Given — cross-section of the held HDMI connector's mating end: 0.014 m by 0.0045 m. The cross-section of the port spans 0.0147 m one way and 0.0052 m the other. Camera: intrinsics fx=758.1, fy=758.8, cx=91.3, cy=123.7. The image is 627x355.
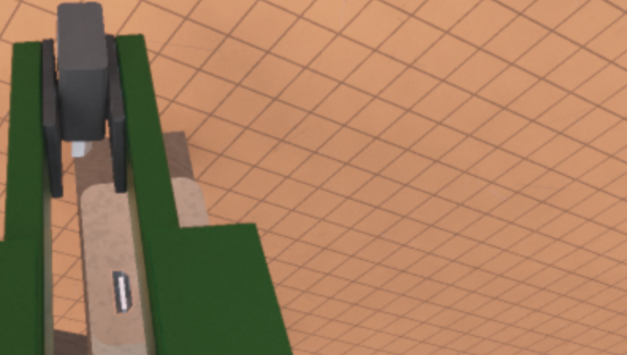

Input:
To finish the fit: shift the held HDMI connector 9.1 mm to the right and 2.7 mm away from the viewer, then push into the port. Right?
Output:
No. Tilt the held HDMI connector's back end 3° to the left and 4° away from the viewer, pivoting on its leading end. Then make that move, and slide it straight in.
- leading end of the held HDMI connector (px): x=80, y=132
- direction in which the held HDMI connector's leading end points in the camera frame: [-0.02, 0.63, 0.78]
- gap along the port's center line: 75.5 mm
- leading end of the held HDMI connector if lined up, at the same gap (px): x=119, y=122
